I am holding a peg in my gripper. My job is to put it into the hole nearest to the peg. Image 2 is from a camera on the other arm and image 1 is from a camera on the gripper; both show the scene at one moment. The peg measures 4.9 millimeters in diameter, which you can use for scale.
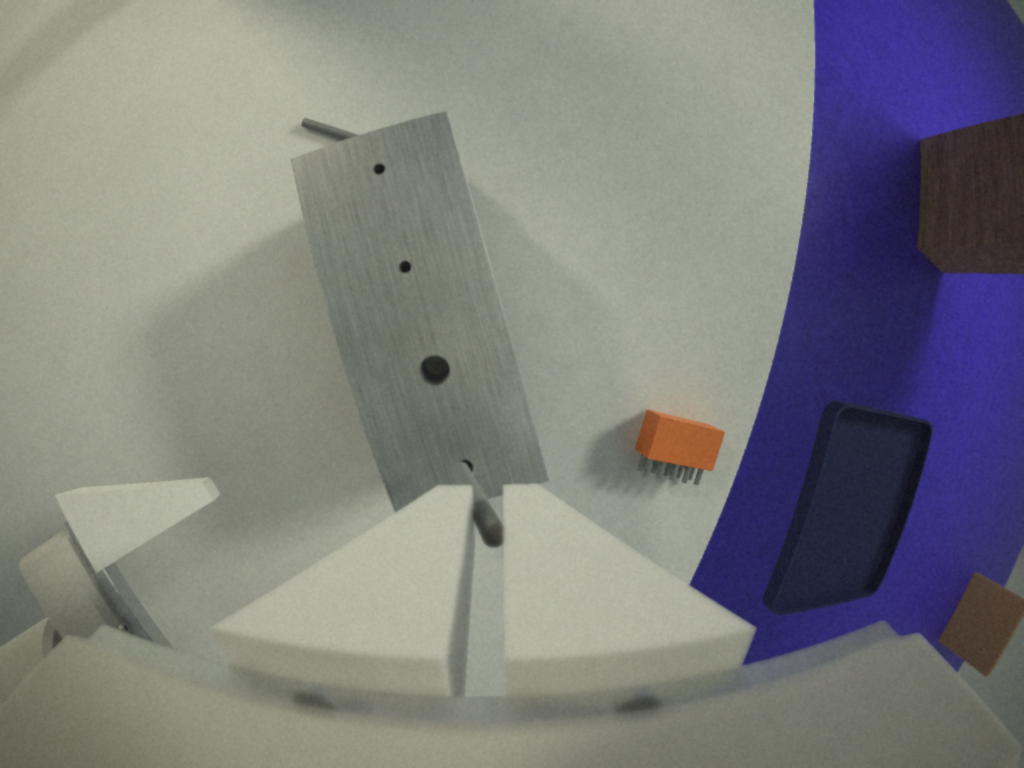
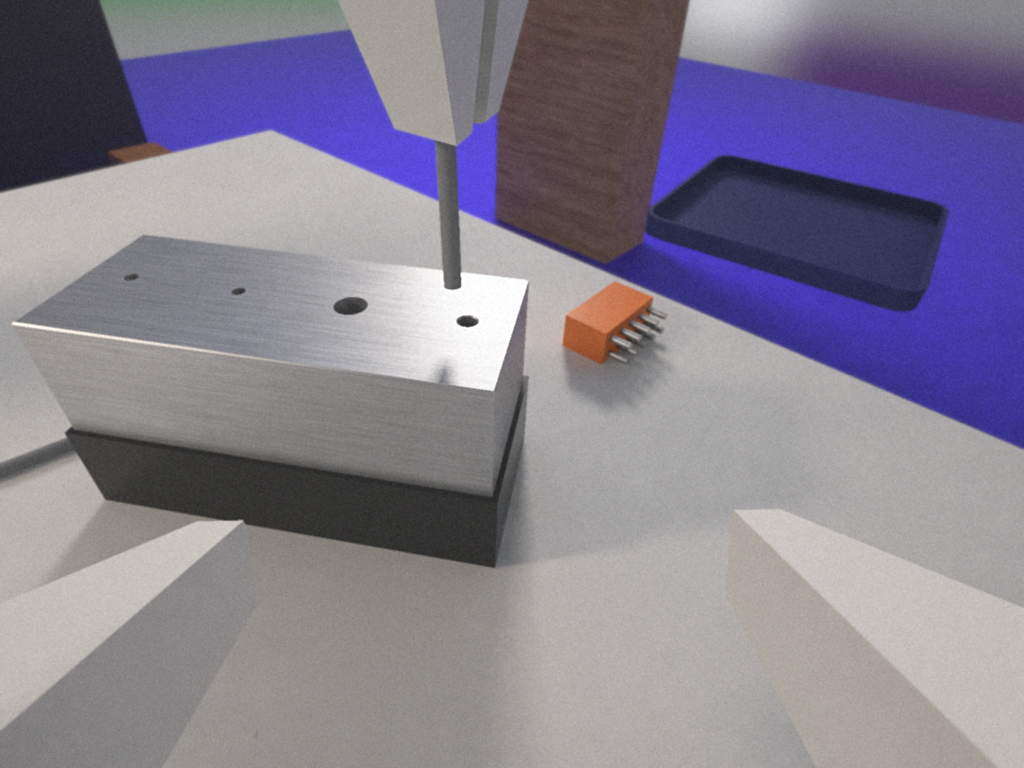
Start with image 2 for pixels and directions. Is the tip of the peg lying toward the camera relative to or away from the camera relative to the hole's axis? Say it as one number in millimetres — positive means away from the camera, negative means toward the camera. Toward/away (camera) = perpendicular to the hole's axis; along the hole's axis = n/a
0.3
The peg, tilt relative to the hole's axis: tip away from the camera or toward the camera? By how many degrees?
Toward, 8 degrees
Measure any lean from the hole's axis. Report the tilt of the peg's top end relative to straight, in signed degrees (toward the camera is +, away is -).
-8°
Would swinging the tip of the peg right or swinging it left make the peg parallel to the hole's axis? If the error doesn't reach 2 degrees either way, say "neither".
neither
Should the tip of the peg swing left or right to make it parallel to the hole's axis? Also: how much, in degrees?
Left, 1 degree
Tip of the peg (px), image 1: [460, 469]
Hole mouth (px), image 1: [465, 468]
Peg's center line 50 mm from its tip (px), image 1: [491, 530]
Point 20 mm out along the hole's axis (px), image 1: [466, 491]
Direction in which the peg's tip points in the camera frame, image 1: [-0.22, -0.07, 0.97]
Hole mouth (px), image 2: [467, 321]
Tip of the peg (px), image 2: [452, 286]
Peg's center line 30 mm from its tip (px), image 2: [447, 169]
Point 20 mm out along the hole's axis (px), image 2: [466, 255]
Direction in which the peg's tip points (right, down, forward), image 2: [-0.01, 0.85, 0.53]
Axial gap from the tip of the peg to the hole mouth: 10.7 mm
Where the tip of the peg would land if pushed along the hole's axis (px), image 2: [453, 320]
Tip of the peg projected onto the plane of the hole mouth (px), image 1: [460, 458]
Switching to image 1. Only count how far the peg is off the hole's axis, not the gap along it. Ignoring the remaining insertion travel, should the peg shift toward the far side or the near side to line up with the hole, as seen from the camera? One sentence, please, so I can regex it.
It should shift toward the far side.
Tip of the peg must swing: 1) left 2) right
2
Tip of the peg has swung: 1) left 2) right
1
